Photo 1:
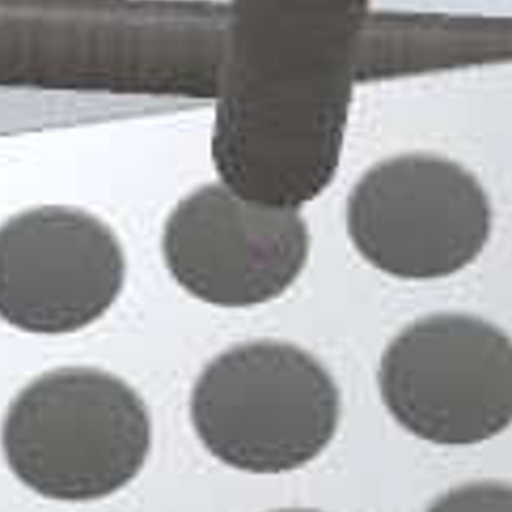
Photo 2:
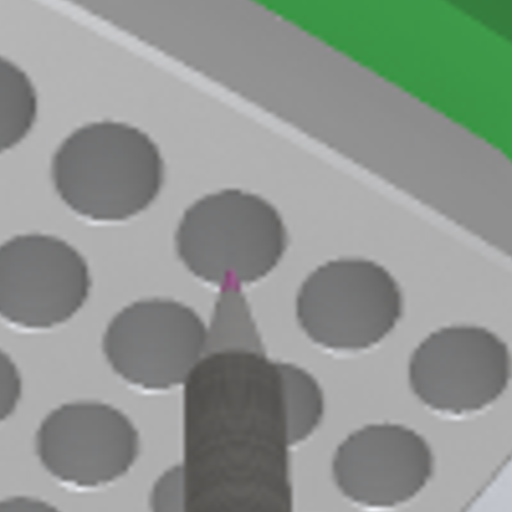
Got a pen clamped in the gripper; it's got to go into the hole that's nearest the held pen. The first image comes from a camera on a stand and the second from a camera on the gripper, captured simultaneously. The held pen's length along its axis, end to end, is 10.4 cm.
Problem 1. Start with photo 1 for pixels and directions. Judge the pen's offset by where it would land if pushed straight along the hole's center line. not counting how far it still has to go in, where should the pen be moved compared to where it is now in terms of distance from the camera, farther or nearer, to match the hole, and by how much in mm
farther, 2.4 mm
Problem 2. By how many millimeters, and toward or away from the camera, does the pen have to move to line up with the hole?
2.4 mm away from the camera.
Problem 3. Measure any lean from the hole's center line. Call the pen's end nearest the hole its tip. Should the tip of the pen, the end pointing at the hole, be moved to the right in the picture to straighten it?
Yes
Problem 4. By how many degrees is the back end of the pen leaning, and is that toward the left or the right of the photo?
5°, toward the right.
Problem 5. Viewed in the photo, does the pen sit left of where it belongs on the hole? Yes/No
No
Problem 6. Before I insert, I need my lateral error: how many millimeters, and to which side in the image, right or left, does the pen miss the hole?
1.8 mm, right
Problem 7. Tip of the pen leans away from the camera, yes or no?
Yes
